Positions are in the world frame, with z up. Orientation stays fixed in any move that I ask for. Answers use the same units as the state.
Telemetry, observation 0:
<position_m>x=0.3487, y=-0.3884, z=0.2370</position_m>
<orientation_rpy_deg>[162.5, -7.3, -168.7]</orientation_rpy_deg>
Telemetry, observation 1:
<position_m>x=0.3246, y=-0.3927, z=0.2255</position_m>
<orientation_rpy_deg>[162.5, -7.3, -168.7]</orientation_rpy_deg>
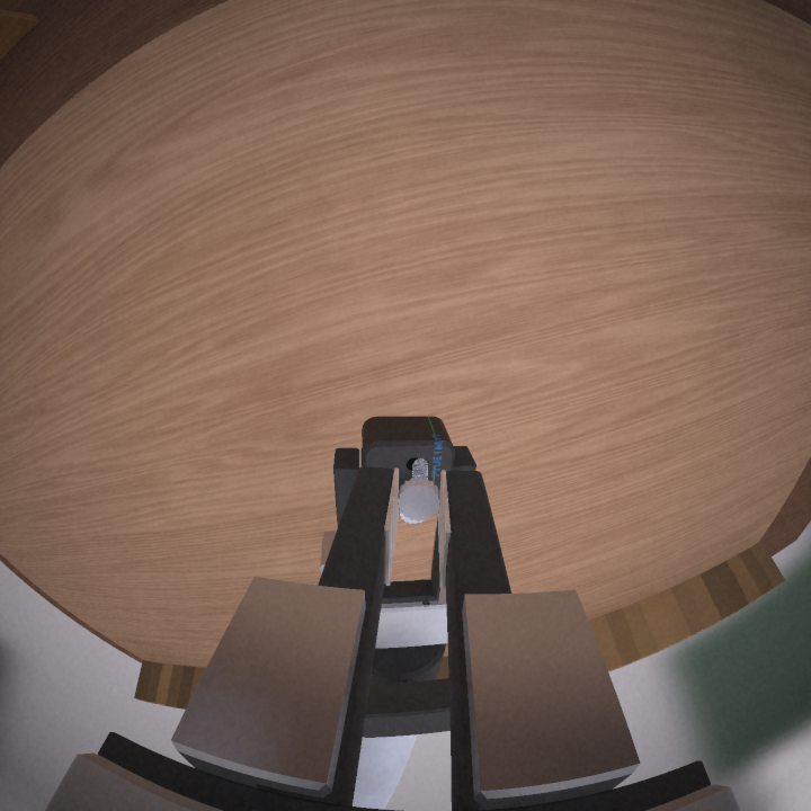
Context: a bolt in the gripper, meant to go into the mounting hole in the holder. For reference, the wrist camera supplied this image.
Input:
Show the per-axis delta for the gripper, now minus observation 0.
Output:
x=-0.0241, y=-0.0043, z=-0.0115

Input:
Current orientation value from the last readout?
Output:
[162.5, -7.3, -168.7]

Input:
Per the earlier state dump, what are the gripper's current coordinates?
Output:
x=0.3246, y=-0.3927, z=0.2255
